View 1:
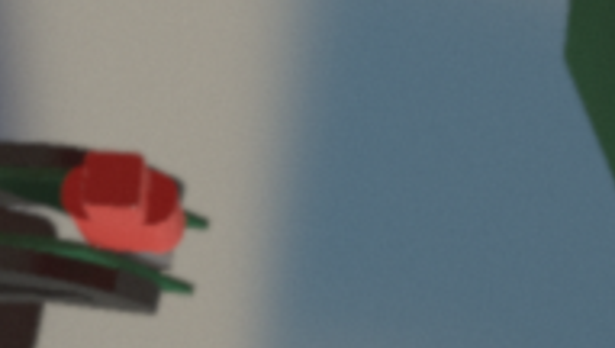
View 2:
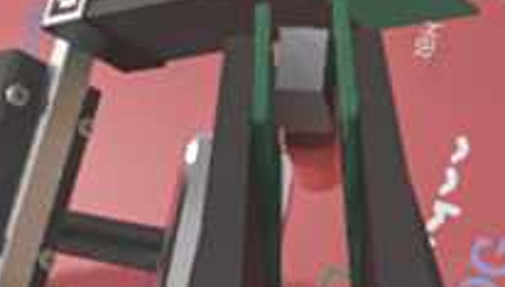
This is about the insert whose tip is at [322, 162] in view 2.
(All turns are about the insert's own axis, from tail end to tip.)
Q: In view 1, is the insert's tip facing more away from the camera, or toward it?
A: Toward

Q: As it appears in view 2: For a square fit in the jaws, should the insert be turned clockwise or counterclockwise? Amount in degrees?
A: Counterclockwise, 8°
